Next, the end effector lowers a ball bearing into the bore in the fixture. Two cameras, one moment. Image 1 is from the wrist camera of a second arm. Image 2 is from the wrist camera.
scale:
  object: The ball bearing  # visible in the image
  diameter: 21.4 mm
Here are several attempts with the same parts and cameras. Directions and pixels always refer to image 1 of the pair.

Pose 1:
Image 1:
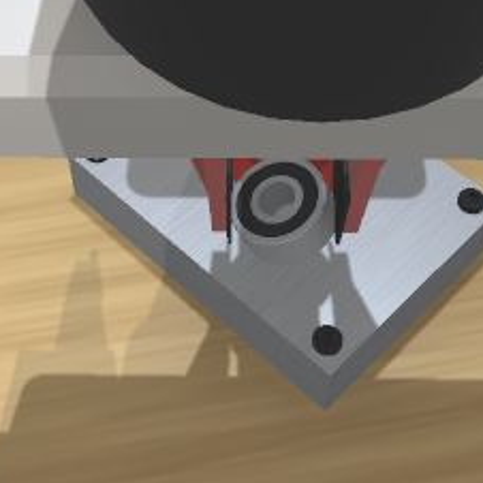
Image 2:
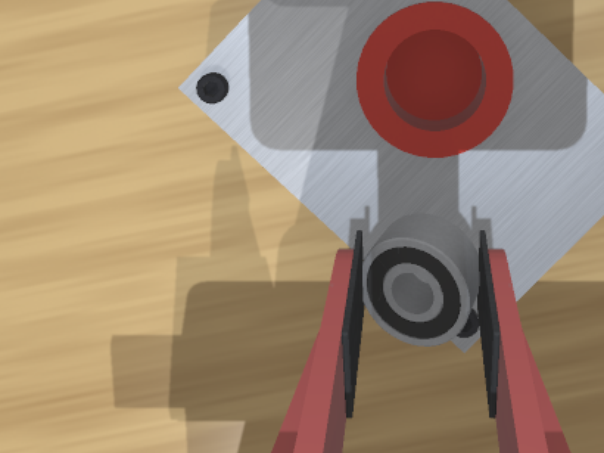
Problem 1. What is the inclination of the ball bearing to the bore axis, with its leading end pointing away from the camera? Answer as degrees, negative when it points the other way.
8
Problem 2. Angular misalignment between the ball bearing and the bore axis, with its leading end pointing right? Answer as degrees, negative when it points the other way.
18
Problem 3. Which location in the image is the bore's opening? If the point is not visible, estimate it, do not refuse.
(289, 145)
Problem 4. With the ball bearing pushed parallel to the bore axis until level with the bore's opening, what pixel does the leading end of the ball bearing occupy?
(287, 258)

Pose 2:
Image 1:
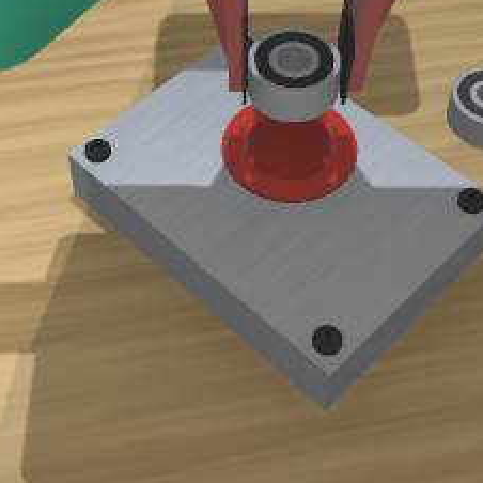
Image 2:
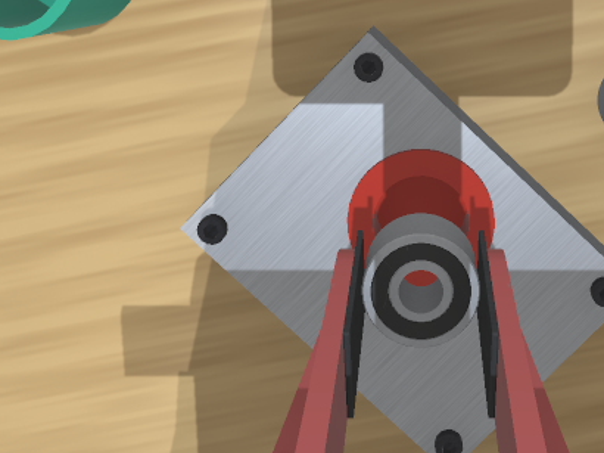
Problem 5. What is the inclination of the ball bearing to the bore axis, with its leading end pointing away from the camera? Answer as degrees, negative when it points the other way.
0
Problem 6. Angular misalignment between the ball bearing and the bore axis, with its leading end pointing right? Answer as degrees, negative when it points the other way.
0
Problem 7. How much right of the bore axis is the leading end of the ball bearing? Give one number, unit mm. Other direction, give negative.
0.0
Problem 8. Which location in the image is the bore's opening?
(289, 145)
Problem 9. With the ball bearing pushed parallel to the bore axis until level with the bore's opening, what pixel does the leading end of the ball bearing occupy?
(289, 145)

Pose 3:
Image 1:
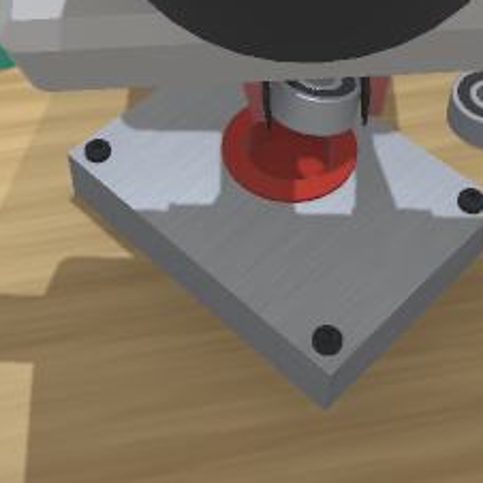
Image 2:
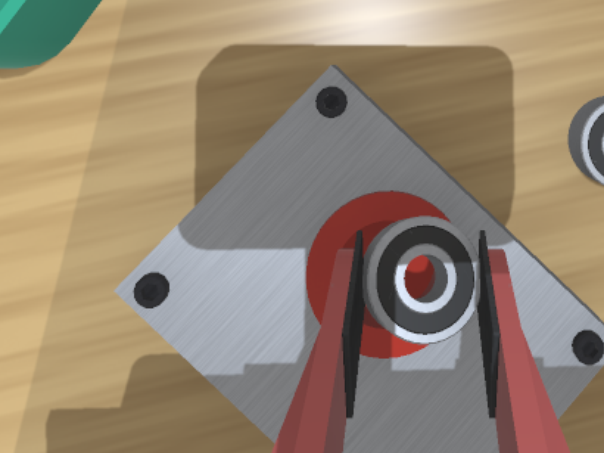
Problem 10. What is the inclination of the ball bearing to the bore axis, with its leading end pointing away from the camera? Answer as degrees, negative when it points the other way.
-16
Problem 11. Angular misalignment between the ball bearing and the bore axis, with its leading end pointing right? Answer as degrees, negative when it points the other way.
-7
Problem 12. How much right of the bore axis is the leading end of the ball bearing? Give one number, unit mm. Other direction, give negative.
4.8
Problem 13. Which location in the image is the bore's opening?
(289, 145)
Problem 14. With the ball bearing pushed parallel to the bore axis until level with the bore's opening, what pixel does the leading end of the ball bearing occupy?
(309, 137)
